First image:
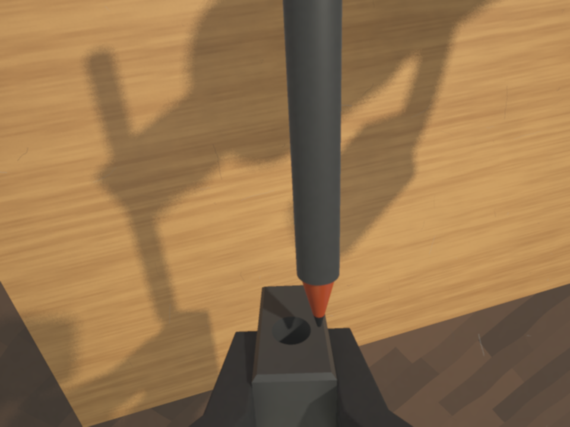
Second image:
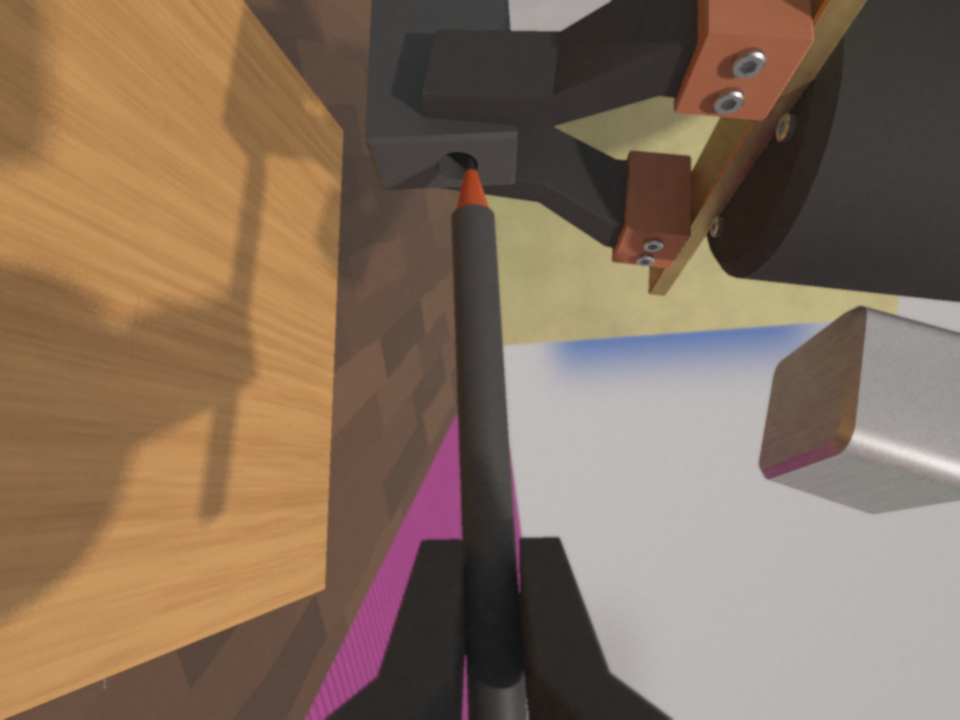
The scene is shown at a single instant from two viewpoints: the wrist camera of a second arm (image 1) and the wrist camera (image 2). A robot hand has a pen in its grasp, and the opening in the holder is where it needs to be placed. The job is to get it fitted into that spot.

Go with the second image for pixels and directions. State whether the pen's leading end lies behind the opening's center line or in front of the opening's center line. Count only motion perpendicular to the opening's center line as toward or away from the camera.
In front
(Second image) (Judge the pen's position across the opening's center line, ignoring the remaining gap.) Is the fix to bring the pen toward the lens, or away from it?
Away from the lens, 6.6 mm.
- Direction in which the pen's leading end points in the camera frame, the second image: [-0.04, -0.94, 0.33]
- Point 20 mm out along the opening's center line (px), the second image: (459, 241)
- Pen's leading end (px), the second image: (470, 159)
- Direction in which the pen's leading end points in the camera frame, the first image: [0.06, 0.92, 0.38]
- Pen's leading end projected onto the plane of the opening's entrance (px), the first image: (319, 338)
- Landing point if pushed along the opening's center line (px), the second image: (469, 145)
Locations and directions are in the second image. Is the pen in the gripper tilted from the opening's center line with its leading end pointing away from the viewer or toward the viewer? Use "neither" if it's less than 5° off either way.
neither
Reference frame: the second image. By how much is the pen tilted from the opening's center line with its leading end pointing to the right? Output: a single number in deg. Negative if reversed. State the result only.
-1
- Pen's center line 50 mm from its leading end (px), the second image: (481, 382)
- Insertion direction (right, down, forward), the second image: [-0.03, -0.94, 0.34]
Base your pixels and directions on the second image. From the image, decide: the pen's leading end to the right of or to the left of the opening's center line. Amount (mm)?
Right, 2.9 mm
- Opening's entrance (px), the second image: (457, 166)
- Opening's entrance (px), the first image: (291, 329)
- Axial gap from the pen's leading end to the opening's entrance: 3.7 mm
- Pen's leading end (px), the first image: (319, 325)
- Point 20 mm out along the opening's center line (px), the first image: (288, 258)
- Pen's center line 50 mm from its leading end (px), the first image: (314, 96)
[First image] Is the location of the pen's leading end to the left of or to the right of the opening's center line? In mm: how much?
Right, 6.6 mm
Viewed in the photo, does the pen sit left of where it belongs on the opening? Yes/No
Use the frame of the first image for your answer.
No
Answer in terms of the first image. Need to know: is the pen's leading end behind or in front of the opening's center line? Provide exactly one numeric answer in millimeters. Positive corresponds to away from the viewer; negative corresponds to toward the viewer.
-2.8
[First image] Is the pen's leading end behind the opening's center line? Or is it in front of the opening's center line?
In front
